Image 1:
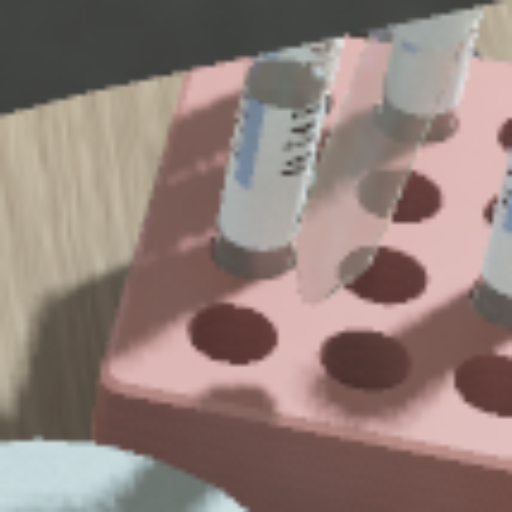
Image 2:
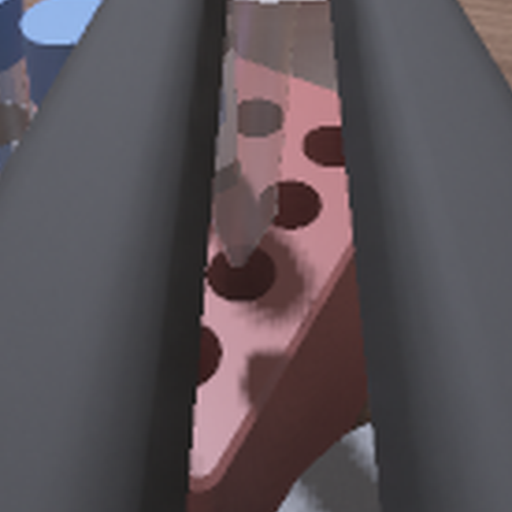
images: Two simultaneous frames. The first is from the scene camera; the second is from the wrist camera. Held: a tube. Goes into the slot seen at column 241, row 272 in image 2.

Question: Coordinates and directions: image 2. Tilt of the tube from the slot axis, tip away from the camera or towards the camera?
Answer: Towards
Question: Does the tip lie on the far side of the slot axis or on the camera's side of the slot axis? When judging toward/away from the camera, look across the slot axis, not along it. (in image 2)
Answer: Camera's side
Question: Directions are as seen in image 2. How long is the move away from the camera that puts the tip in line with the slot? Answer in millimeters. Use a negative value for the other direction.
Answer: 8.5
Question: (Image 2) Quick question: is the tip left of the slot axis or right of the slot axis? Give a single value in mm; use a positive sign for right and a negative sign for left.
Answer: -0.7
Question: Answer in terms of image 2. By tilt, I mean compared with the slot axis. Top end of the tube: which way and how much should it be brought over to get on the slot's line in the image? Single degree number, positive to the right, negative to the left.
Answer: -6°
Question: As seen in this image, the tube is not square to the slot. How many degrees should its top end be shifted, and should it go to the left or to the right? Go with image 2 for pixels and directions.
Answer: 6 degrees, to the left
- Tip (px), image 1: (310, 297)
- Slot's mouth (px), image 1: (365, 359)
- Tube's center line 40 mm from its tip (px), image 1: (413, 45)
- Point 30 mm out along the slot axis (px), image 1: (409, 167)
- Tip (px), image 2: (236, 260)
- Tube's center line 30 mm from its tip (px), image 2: (254, 69)
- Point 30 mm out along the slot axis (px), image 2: (236, 111)
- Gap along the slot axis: 11.7 mm
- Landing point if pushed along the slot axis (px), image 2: (238, 322)
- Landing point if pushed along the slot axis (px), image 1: (295, 369)
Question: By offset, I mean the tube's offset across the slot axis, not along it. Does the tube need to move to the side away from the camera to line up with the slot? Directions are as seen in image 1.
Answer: Yes
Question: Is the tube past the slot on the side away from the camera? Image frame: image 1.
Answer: No
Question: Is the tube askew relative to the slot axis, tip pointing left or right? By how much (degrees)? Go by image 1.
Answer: Left, 7 degrees
